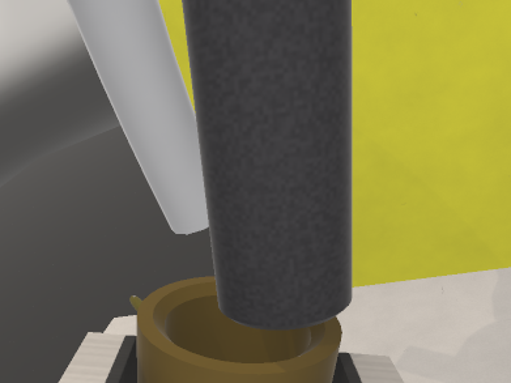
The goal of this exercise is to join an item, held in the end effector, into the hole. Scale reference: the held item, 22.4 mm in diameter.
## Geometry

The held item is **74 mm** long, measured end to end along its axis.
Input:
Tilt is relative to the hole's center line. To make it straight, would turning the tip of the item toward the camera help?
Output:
No

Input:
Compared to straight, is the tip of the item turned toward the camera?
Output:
Yes

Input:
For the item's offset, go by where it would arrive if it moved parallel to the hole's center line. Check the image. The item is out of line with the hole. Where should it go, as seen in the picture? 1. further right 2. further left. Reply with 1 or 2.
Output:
2

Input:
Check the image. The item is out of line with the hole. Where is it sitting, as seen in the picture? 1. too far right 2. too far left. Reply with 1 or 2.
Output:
1

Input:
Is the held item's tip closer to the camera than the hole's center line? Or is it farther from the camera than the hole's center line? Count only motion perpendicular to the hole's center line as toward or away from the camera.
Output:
Farther

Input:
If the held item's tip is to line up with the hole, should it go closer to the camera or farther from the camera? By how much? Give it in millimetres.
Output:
1.6 mm closer

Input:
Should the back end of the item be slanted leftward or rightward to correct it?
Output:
It should be slanted rightward.

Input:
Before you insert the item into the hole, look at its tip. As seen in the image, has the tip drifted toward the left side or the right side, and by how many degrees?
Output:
The right side, 11 degrees

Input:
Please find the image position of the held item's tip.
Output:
(283,304)

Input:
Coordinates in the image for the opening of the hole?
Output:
(238,316)

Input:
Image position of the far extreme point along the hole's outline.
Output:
(244,286)

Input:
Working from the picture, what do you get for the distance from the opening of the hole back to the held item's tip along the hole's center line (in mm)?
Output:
2.6

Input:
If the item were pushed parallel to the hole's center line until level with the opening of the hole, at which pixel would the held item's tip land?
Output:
(281,317)
